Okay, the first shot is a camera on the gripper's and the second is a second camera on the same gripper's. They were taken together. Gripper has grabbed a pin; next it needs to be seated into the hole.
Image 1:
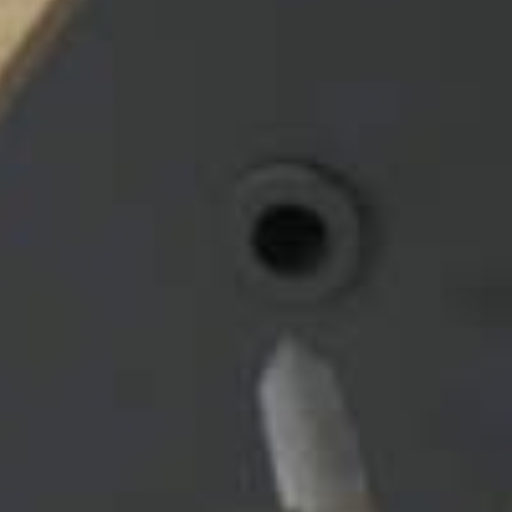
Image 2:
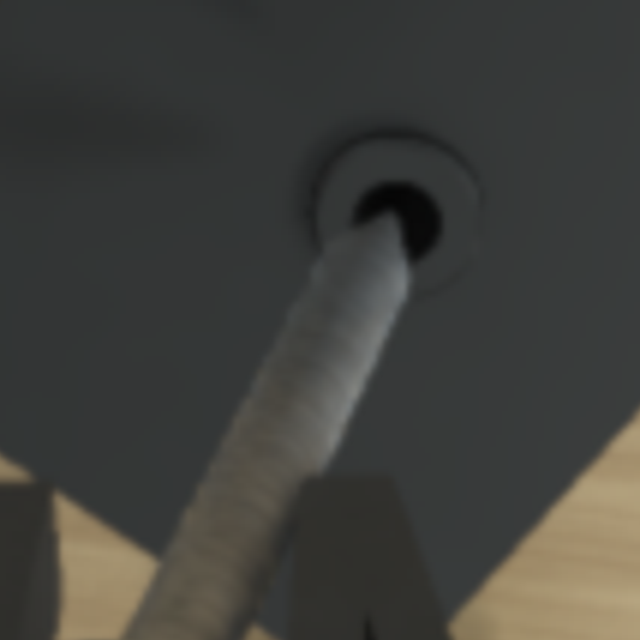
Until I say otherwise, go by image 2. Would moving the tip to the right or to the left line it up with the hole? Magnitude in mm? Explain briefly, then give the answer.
Tip at [389, 220], hole at [397, 223]
Gap along the axis ≈ 7.1 mm
Pushed straight in, it lands at [390, 163]
Its miss has a component of 7.2 px to the left
Scale that way ≈ 19.33 px/mm
Offset = 7.2 / 19.33 = 0.4 mm
=> Right, 0.4 mm

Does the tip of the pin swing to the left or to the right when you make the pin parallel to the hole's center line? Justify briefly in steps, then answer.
Tip at [389, 220]
30 mm back along its center line: [254, 496]
If it were straight, that would be at [385, 510]
The difference has a component of 131.3 px to the left
At about 23.55 px/mm, that's 131.3 / 23.55 = 5.6 mm
Its back end leans asin(5.6 / 30) = 11° that way, so its tip points to the right
=> Left

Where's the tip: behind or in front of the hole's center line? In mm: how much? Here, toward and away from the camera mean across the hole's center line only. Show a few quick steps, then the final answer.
Image 2: tip at [389, 220], hole at [397, 223]
Image 1: tip at [288, 341], hole at [290, 240]
Let g be the gap along the axis, d the offset away from image 2's camera, and s the offset to the right in image 2
s ≈ -0.4 mm
In image 2 it looks -0.1 mm out along the axis: 0.4 g + 0.92 d = -0.1
In image 1 it looks 5.7 mm out along the axis: 0.4 g - 0.89 d + 0.23 s = 5.7
Solving: g = 7.2 mm, d = -3.3 mm
=> In front, 3.3 mm
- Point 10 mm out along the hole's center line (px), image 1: [275, 309]
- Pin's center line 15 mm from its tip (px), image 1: [315, 459]
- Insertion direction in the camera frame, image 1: [-0.04, -0.56, 0.83]
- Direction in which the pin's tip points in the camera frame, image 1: [-0.23, -0.56, 0.80]
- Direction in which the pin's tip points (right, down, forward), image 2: [0.14, -0.54, 0.83]
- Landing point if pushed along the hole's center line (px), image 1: [299, 291]

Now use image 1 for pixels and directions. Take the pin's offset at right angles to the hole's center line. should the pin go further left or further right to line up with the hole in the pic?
further left

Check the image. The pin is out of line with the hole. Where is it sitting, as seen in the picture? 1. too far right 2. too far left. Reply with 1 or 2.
1
